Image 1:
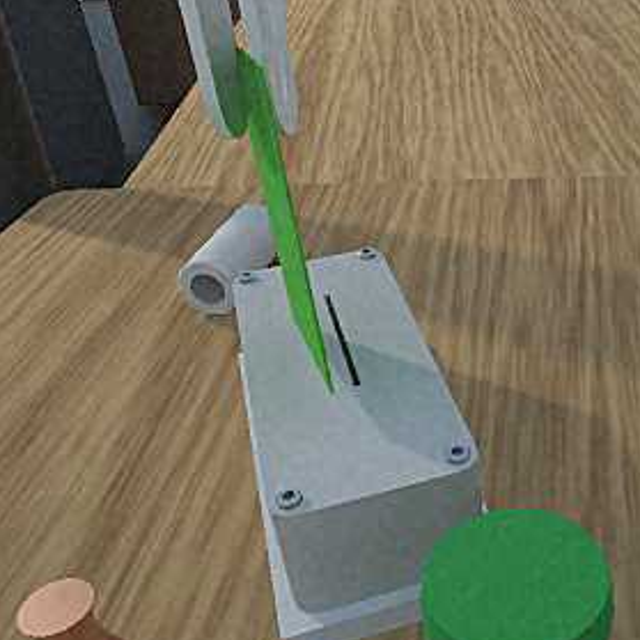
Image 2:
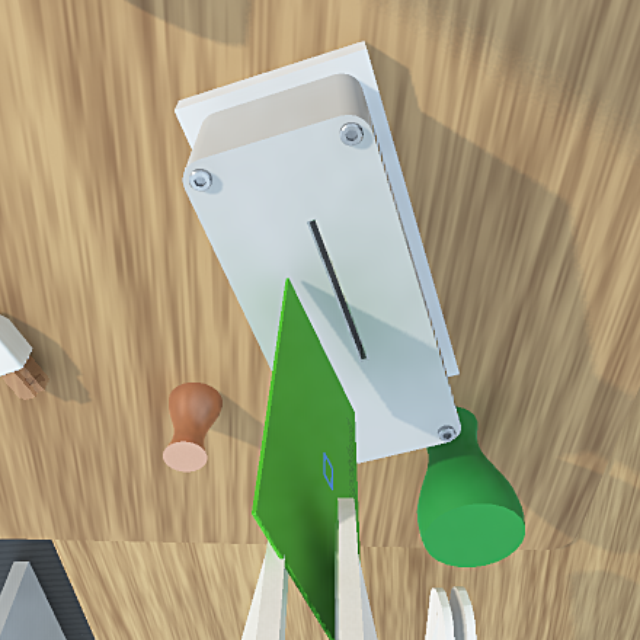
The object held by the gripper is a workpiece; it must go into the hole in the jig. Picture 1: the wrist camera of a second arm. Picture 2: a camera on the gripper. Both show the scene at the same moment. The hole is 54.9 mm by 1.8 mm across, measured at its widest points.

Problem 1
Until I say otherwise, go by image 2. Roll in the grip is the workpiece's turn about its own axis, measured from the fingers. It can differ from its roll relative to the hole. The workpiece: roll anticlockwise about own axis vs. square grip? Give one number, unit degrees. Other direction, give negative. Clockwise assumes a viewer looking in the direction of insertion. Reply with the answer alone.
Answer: 24
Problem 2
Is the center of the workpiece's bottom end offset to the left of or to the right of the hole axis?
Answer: left
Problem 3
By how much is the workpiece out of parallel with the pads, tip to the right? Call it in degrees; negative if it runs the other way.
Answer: 1
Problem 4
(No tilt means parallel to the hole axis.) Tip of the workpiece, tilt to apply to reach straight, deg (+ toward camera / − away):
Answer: 6°
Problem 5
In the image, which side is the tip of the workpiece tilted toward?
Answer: Right
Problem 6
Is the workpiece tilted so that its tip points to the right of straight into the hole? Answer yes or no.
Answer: yes
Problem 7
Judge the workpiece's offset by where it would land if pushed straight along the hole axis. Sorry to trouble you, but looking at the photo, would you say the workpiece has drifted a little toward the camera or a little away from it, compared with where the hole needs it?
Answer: away
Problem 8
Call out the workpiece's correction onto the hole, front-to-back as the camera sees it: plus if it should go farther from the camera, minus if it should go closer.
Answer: -16.0 mm
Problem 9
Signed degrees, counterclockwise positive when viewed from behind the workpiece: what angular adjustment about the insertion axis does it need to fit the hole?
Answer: -5
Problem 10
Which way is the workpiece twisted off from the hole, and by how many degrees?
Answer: Counterclockwise, 5°
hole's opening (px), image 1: [341, 336]
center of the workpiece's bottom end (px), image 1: [311, 352]
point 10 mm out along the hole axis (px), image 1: [336, 309]
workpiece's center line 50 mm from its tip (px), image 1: [274, 190]
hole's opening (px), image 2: [339, 295]
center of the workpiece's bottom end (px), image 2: [322, 348]
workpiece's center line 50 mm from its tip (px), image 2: [317, 469]
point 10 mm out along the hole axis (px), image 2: [341, 315]
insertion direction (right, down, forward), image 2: [-0.02, -0.50, 0.87]
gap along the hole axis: 5.3 mm
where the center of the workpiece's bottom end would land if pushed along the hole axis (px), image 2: [321, 337]
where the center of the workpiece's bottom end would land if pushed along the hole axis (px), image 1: [314, 367]
